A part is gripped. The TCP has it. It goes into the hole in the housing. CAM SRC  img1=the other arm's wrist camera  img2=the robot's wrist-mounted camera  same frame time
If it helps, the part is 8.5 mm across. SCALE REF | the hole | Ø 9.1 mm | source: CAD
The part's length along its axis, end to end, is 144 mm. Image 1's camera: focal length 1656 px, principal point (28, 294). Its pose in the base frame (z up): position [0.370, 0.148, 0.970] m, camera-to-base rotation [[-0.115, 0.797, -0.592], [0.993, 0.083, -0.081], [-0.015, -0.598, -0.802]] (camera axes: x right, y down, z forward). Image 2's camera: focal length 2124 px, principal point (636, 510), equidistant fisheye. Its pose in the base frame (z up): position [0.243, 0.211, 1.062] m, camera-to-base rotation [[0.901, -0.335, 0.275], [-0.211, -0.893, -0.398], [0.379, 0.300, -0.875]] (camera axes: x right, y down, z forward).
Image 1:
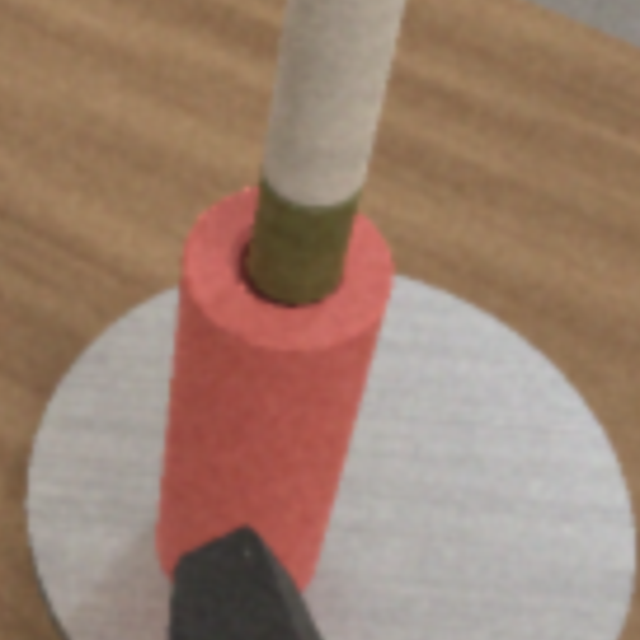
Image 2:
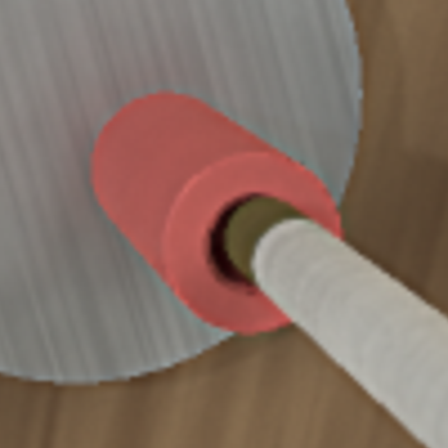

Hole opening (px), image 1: (287, 262)
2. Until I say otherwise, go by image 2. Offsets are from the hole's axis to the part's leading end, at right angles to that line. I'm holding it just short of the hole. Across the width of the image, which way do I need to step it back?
To the left.
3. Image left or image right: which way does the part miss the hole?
Image right
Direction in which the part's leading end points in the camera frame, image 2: [-0.38, -0.30, 0.88]
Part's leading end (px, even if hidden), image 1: (294, 272)
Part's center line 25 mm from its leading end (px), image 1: (330, 77)
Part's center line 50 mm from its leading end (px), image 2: (398, 348)
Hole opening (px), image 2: (254, 244)
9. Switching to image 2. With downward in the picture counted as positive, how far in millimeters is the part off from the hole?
-1 mm
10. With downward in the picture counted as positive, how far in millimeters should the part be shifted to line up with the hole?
+1 mm
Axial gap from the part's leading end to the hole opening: 0 mm
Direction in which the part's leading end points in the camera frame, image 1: [0.02, 0.60, 0.80]
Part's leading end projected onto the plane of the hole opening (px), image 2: (263, 235)
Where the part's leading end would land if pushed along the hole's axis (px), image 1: (293, 273)
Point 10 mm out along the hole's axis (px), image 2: (275, 263)
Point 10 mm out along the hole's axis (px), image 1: (300, 190)
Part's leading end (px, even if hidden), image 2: (264, 235)
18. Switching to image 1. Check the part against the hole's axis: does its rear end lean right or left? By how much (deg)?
0 degrees
